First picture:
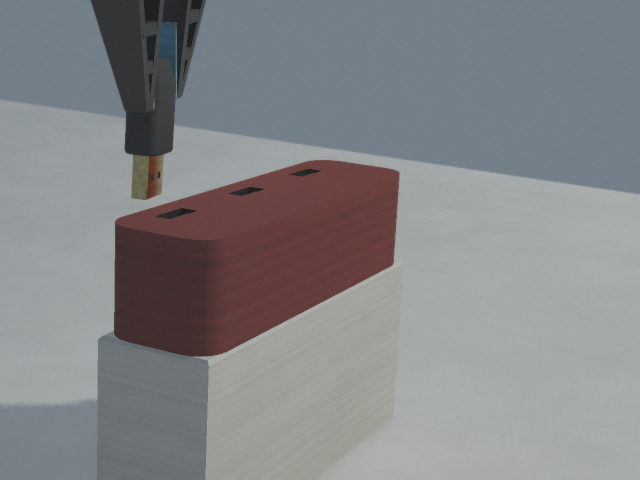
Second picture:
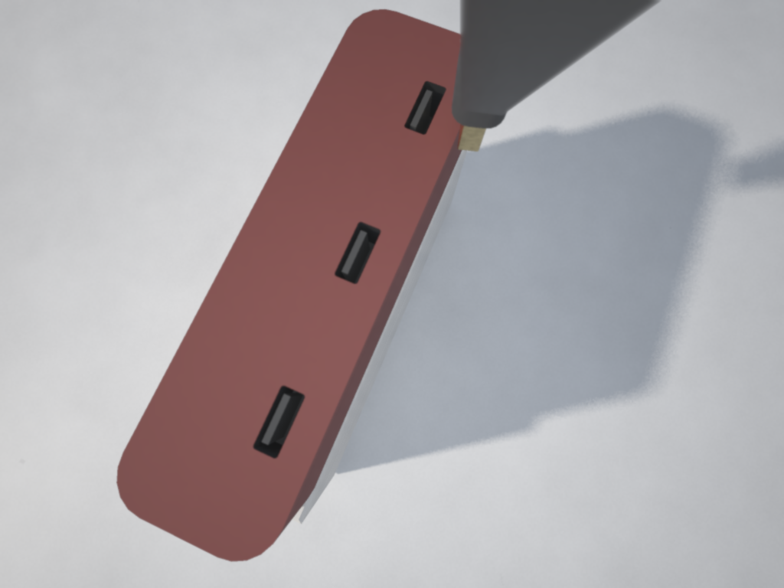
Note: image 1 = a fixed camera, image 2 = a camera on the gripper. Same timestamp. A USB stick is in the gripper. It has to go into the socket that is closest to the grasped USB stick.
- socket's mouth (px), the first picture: (176, 213)
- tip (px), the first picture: (146, 196)
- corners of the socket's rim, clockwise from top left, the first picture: (154, 216), (181, 207), (197, 210), (170, 219)
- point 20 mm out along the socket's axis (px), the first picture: (177, 139)
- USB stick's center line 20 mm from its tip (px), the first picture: (150, 122)
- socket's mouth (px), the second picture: (425, 107)
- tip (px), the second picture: (471, 124)
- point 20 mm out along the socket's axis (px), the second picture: (432, 33)
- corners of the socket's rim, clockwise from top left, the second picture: (425, 80), (447, 88), (425, 135), (403, 127)
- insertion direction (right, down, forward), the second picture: [0.01, 0.20, 0.98]
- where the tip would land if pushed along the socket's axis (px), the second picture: (468, 132)
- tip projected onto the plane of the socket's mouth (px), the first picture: (146, 206)
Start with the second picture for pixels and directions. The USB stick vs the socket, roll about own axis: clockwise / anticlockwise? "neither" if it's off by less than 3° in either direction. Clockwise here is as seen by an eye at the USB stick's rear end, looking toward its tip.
anticlockwise
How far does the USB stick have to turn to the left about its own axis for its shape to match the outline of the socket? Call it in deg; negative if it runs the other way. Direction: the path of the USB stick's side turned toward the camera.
15
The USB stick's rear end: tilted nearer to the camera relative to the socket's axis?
yes
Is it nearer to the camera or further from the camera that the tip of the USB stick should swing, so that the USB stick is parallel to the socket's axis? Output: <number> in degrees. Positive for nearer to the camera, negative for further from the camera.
3
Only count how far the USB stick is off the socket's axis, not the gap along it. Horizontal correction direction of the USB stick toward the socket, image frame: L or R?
L
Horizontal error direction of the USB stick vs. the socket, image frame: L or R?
R
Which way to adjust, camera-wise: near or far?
Far.
